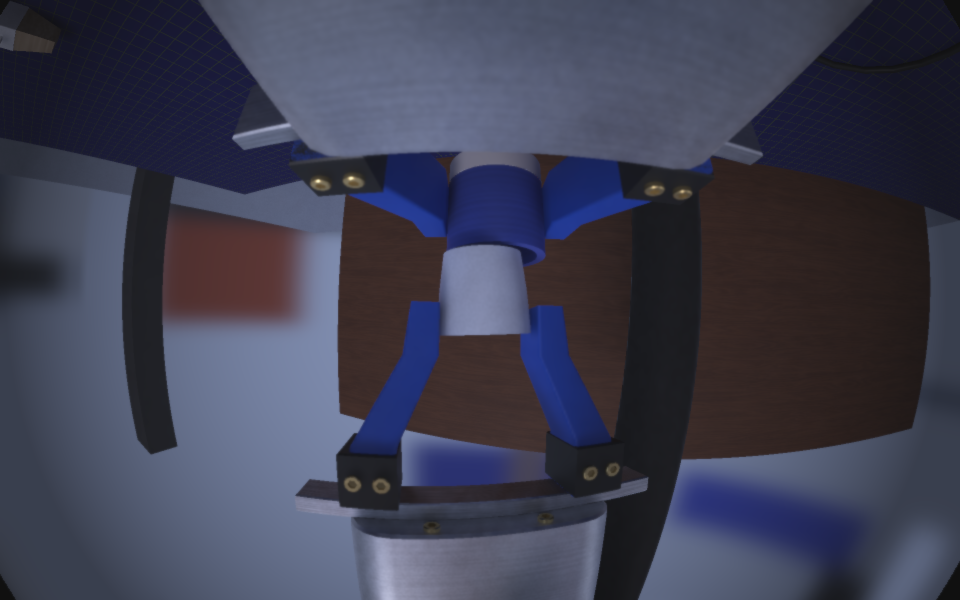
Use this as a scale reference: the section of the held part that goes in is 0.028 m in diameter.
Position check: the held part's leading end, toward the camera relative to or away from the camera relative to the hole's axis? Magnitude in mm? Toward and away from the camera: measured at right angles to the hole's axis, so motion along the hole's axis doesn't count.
7 mm toward

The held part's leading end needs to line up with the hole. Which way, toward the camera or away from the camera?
Away

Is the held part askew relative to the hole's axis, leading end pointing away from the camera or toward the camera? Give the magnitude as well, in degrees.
4.1 degrees toward

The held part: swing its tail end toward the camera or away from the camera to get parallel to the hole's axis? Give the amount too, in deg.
4.1 degrees toward

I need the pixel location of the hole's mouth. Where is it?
[495, 257]

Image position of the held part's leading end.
[482, 254]

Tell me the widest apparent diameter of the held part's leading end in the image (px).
77

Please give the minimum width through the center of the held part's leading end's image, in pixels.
17

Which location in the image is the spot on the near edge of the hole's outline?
[496, 244]

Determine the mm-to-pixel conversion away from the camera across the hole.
0.8

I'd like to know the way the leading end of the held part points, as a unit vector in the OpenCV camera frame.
[-0.02, -0.99, 0.10]

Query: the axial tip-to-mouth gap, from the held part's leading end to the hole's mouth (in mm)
1

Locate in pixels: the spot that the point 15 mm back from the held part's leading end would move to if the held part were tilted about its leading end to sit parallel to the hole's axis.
[481, 300]
